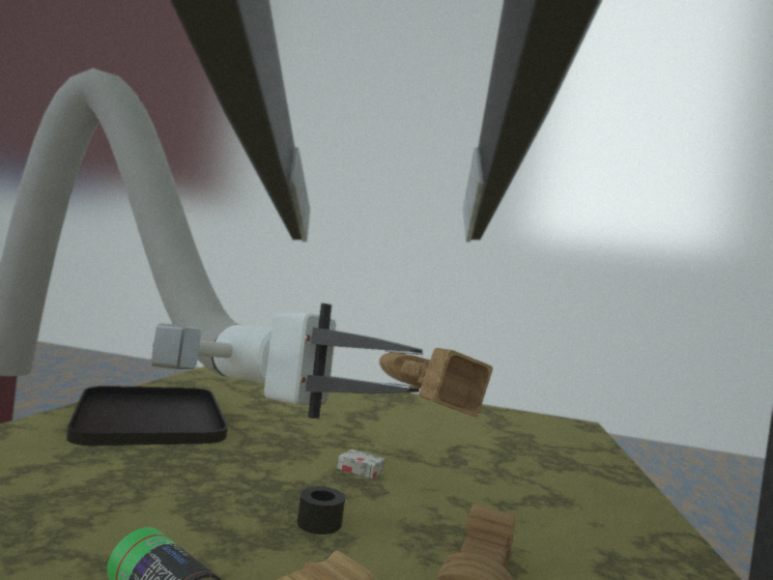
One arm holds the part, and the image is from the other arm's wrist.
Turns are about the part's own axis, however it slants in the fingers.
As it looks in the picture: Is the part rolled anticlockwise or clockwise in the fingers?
clockwise
